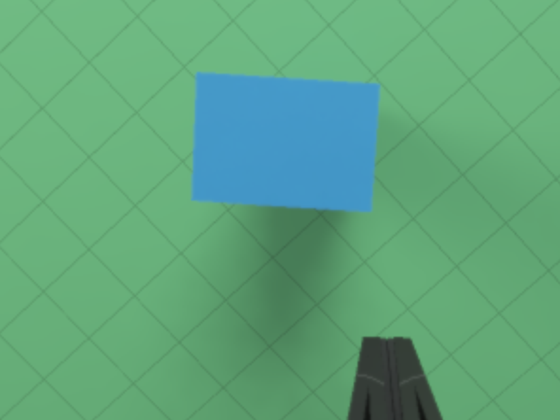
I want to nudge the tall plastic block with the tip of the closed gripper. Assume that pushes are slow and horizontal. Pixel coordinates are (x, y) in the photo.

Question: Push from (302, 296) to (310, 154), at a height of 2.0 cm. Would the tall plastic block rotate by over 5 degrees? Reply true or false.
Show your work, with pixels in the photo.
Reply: In the photo, it goes mostly up.
The center of mass is at (305, 137). Projected to the push's height, it's at (311, 135).
The push's line passes through the center of mass.
Pushing up, through the center of mass, slides it with almost no turn.
Answer: false
